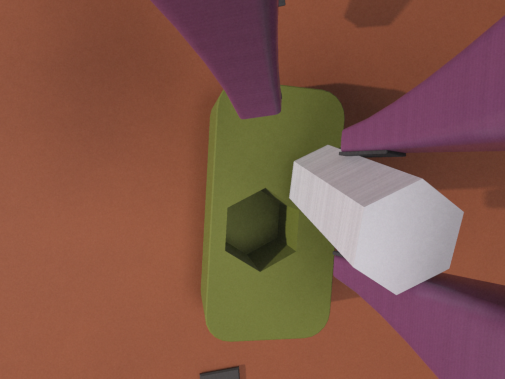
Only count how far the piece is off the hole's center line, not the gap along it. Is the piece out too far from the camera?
Yes
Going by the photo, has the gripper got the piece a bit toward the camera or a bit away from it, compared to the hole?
A bit away from the camera, 13 mm.
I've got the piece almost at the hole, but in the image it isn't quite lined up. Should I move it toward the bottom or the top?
bottom
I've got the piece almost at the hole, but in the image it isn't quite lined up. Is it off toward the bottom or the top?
top
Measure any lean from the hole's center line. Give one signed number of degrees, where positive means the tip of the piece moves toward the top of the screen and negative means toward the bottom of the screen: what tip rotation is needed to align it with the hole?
-11
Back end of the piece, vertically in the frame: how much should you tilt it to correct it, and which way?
11°, up
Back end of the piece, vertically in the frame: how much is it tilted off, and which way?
11°, down
